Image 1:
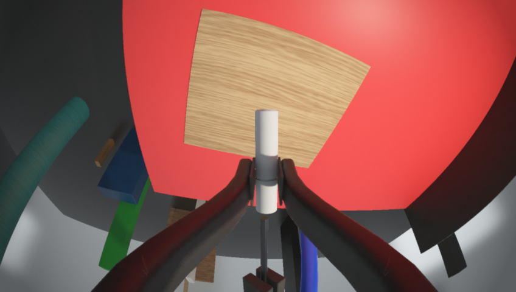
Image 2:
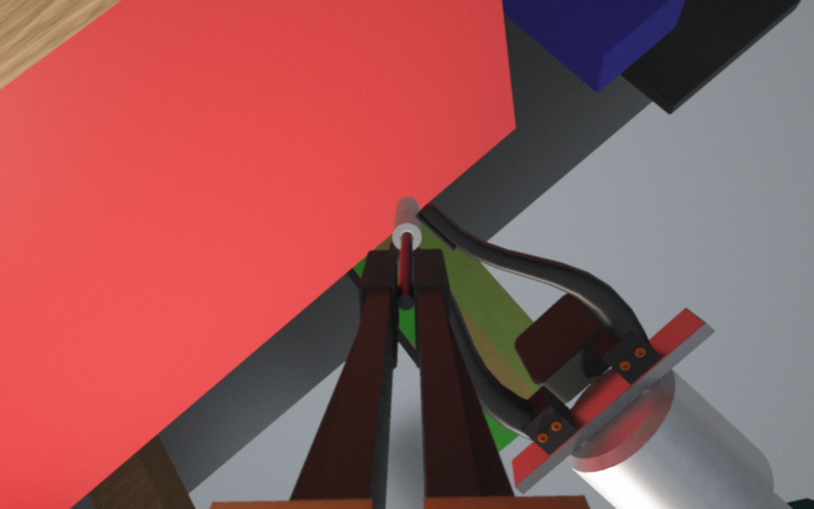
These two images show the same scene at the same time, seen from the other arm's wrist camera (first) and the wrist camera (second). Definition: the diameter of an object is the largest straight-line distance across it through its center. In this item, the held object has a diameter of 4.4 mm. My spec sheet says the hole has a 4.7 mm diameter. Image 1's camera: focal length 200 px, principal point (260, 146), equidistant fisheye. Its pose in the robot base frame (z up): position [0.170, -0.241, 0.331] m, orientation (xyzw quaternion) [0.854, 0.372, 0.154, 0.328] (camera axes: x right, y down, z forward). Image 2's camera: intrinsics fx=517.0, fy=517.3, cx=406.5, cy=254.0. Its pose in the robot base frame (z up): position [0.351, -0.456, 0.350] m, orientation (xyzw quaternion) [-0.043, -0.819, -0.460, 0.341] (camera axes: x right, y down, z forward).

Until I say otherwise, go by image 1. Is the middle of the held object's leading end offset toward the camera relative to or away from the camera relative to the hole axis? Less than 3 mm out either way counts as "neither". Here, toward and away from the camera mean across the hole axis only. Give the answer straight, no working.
neither

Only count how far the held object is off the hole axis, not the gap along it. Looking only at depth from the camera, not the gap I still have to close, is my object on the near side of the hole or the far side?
It's on the far side.
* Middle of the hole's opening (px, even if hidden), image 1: (266, 208)
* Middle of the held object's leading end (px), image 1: (264, 217)
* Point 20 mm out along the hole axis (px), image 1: (266, 238)
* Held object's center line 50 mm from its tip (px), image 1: (263, 277)
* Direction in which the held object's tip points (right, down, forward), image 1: [-0.01, -0.99, -0.17]
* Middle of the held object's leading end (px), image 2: (406, 237)
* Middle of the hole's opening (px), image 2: (406, 237)
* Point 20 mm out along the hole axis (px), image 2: (406, 252)
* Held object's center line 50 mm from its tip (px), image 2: (406, 286)
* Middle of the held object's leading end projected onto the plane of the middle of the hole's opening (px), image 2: (406, 233)
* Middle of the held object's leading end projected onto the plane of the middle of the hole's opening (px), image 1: (264, 207)
